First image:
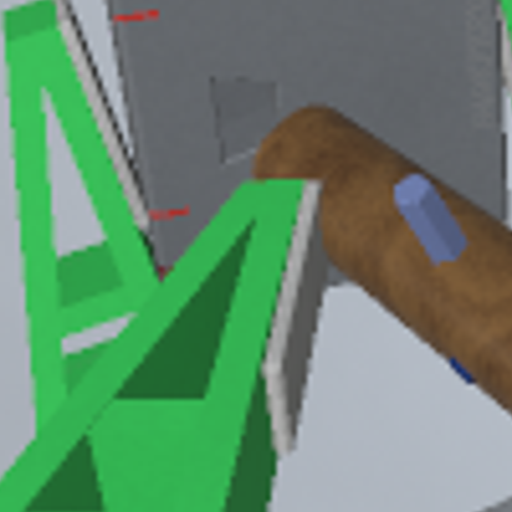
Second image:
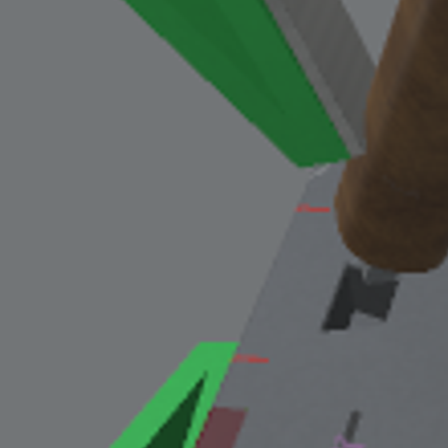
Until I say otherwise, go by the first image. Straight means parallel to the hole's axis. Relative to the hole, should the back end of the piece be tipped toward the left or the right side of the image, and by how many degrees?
Toward the left side, 22 degrees
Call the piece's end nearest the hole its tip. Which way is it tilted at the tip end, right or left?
left
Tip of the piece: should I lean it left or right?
Right.
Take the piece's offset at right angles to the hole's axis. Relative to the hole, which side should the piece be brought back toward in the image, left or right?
Left
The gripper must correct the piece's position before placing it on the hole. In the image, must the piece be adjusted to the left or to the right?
To the left
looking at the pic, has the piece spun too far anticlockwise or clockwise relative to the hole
anticlockwise
